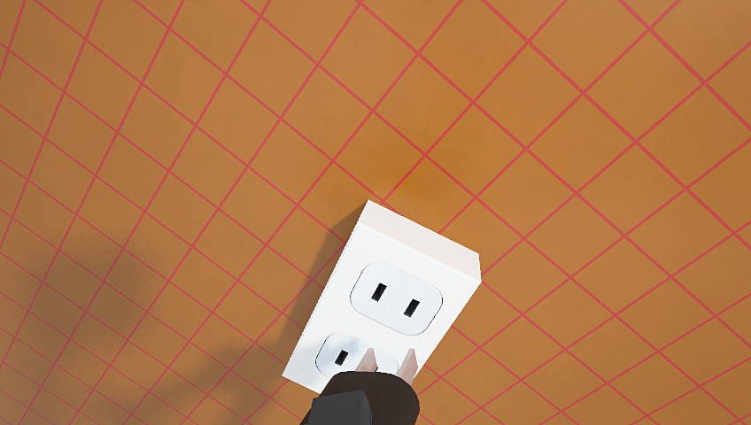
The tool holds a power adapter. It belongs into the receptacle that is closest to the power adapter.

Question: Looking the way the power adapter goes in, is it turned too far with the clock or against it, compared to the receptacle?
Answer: Against it

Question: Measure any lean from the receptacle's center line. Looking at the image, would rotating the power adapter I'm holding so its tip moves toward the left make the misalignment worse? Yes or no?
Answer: No

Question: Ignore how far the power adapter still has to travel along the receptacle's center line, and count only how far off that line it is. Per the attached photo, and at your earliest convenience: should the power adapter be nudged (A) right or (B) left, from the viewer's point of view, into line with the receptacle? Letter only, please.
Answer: B

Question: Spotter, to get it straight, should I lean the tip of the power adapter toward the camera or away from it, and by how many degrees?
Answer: Toward the camera, 4°

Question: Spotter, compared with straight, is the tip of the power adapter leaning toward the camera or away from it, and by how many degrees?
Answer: Away from the camera, 4°
